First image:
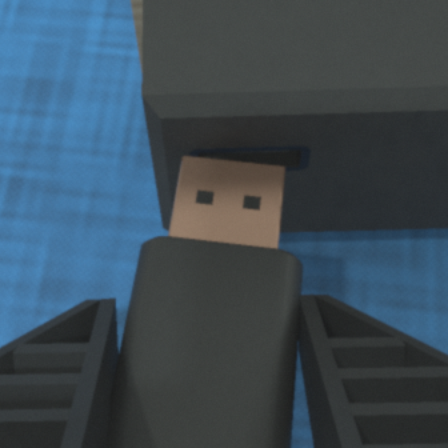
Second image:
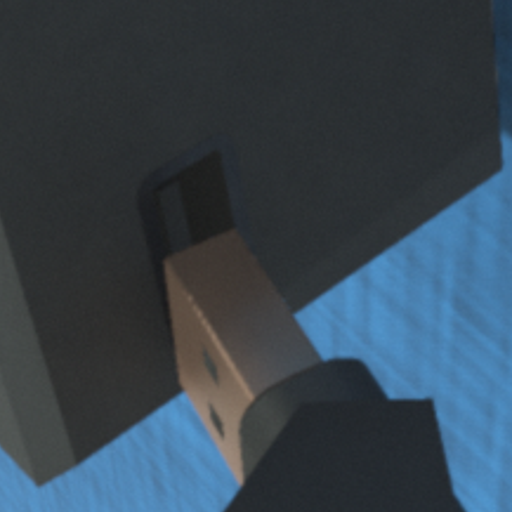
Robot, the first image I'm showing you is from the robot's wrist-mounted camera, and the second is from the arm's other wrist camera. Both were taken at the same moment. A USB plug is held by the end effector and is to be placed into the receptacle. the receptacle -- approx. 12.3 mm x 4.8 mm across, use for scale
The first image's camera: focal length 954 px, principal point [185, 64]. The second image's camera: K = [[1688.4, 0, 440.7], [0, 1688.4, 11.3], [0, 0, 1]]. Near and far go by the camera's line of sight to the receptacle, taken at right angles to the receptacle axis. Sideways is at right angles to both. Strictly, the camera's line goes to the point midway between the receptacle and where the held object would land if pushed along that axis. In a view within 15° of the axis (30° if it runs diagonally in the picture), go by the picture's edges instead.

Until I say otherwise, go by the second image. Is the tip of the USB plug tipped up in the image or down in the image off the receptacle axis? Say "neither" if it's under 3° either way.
up
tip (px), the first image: [233, 171]
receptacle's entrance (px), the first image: [249, 159]
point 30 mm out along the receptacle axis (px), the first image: [263, 421]
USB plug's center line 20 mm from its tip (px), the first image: [212, 326]
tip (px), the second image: [206, 306]
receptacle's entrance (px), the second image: [202, 245]
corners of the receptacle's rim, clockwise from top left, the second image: [150, 188], [218, 146], [248, 297], [185, 339]
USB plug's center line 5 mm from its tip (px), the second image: [244, 368]
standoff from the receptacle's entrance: 2.3 mm
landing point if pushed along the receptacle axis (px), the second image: [182, 286]
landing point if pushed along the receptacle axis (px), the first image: [232, 153]
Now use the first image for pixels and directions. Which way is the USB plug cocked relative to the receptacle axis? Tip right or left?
right
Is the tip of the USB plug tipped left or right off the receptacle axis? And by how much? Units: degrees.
8° right
